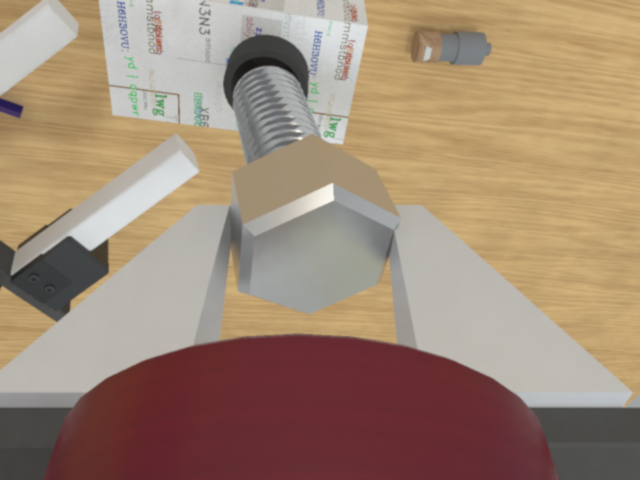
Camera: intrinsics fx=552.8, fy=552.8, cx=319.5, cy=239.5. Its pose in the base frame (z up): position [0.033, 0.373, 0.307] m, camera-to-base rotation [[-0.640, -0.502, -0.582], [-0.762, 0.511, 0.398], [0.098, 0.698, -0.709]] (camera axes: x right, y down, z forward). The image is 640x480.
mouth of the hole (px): [265, 89]
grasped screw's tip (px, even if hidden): [266, 97]
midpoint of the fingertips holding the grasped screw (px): [309, 213]
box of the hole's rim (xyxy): [231, 56, 300, 119]
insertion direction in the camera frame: [0.00, -0.69, 0.72]
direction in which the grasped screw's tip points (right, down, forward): [-0.23, -0.67, 0.70]
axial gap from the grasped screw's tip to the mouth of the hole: 8.0 mm
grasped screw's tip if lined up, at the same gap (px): [263, 103]
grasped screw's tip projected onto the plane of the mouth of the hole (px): [268, 83]

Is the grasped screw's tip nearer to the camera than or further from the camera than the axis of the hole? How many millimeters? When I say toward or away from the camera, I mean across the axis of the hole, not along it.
2.1 mm nearer

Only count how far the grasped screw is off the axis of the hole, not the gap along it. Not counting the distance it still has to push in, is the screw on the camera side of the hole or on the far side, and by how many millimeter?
On the camera side, 2.1 mm.

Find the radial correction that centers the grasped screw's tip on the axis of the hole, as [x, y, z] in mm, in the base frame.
[-0.8, 2.0, -0.1]

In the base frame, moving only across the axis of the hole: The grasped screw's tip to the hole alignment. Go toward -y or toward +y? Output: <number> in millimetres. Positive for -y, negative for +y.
-2.0

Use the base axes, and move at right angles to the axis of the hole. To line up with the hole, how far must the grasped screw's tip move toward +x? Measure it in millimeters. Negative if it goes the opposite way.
-0.8

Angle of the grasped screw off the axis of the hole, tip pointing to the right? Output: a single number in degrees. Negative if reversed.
-13

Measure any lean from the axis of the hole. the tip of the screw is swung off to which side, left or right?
left

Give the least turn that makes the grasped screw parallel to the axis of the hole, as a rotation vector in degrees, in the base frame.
[-10, 9, 0]
